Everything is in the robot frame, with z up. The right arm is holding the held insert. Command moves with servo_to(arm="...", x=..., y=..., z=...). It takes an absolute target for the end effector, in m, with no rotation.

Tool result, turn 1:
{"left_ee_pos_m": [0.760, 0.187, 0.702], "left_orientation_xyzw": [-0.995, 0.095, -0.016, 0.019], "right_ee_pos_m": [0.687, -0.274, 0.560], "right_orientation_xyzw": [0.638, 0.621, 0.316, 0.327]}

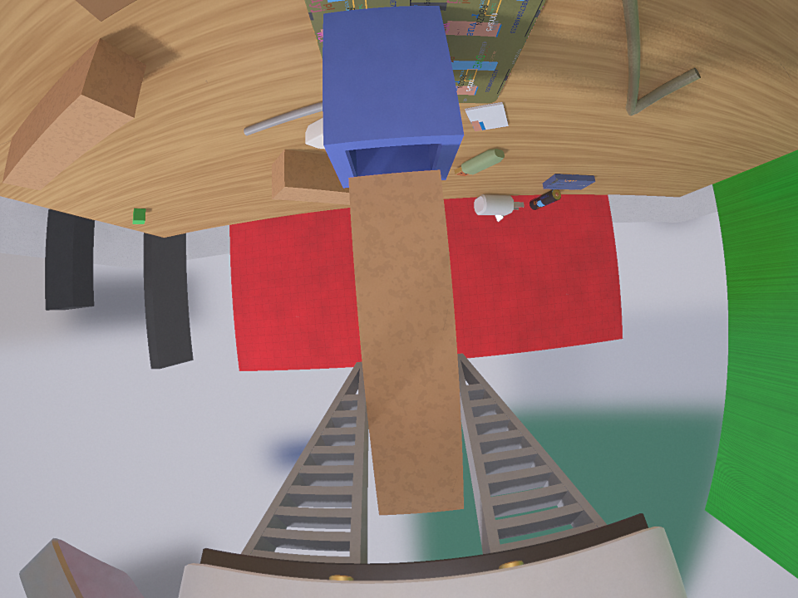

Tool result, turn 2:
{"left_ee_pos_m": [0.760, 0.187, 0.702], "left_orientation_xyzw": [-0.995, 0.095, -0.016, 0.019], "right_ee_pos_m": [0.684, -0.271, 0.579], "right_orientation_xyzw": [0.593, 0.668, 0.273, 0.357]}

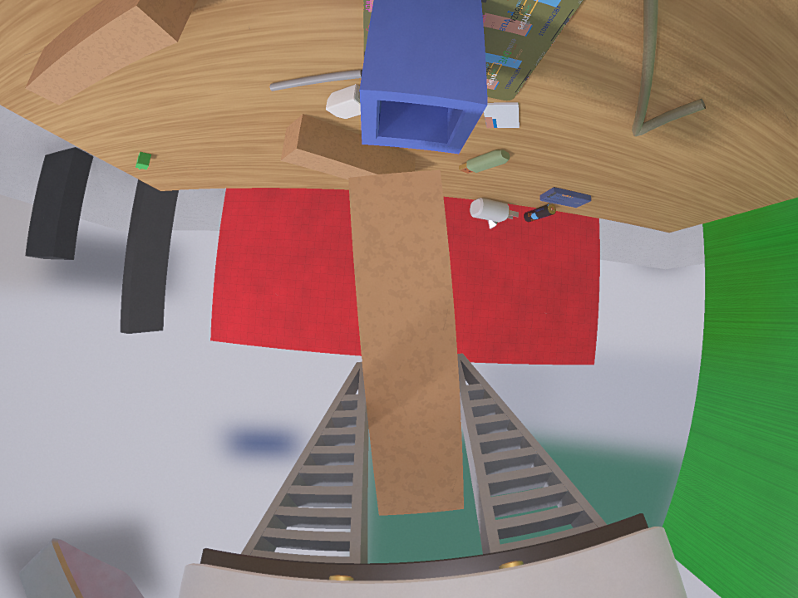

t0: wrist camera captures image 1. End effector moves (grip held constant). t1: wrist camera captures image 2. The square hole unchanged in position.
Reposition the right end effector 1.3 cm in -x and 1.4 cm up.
servo_to(arm="right", x=0.671, y=-0.271, z=0.593)
